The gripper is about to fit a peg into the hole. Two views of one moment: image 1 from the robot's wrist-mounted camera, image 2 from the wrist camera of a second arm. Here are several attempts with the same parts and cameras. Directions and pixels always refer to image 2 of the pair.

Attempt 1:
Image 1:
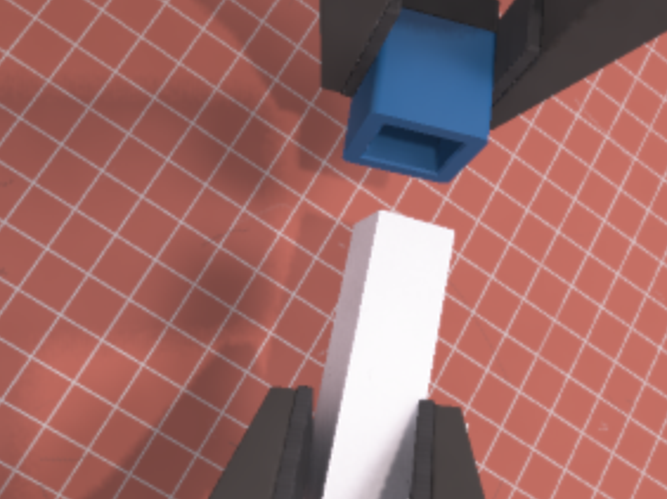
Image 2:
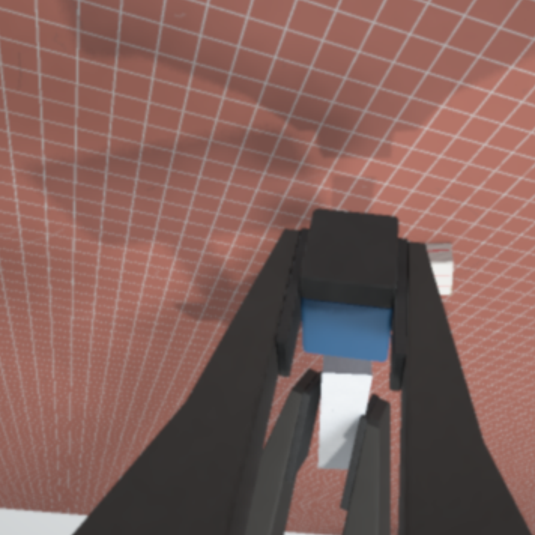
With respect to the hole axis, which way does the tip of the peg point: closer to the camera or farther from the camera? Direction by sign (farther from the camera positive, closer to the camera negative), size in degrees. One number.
-6

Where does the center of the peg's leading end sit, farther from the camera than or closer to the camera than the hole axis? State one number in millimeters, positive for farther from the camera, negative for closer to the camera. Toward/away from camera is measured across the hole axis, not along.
+0.2

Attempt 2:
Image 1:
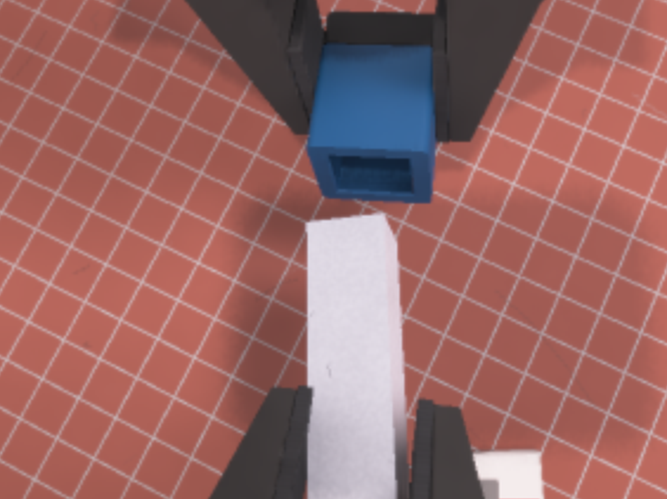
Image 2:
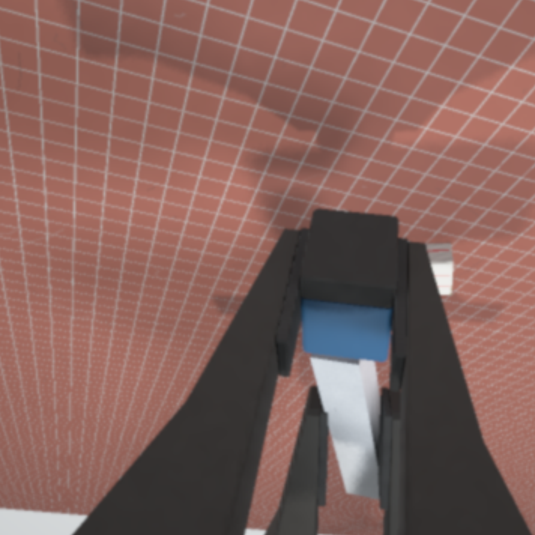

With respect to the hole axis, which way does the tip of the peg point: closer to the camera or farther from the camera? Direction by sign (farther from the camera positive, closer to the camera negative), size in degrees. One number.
+1

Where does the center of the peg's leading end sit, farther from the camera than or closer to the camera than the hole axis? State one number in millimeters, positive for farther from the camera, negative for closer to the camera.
+1.0

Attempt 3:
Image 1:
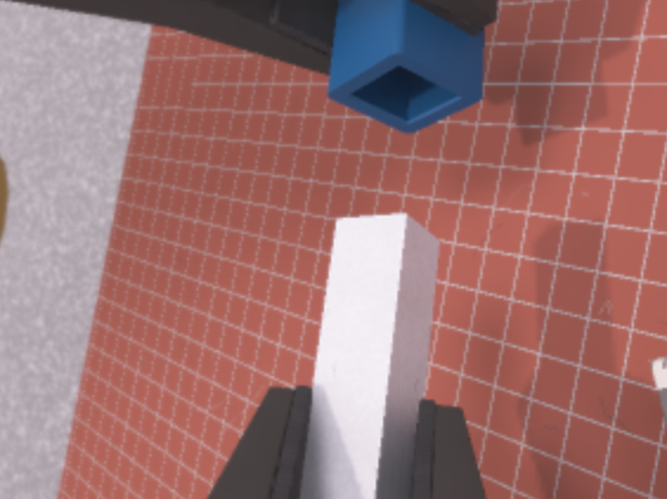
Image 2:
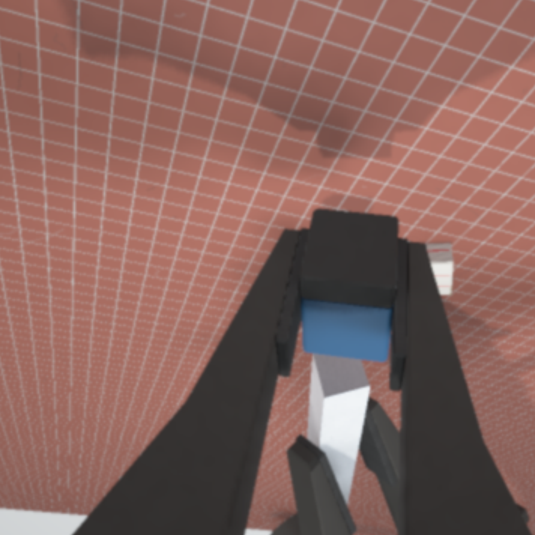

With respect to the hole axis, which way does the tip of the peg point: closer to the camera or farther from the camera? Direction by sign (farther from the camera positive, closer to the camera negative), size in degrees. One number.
0

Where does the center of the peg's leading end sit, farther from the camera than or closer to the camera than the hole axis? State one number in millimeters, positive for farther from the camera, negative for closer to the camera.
+0.5

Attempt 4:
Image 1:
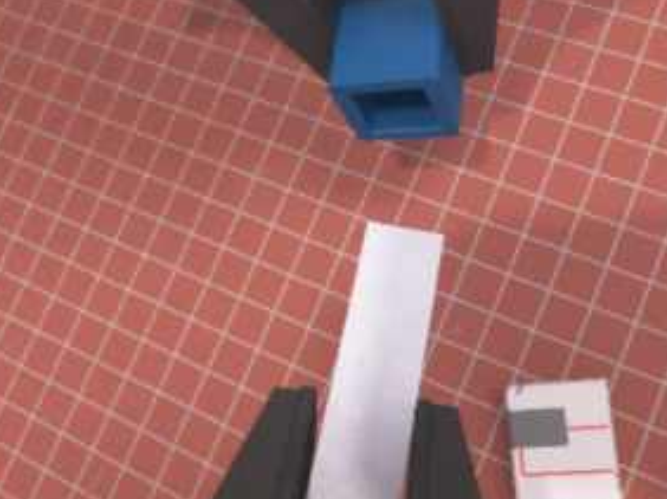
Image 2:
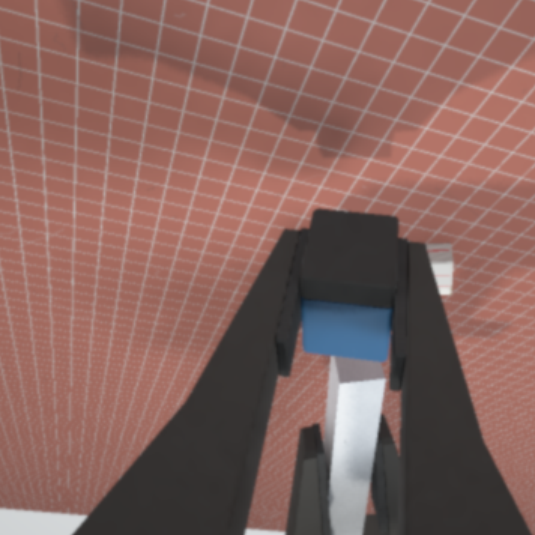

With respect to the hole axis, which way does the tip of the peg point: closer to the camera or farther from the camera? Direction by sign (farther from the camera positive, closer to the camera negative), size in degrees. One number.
+10

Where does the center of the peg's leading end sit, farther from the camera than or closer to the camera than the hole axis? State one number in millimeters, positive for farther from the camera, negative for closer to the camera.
+3.5
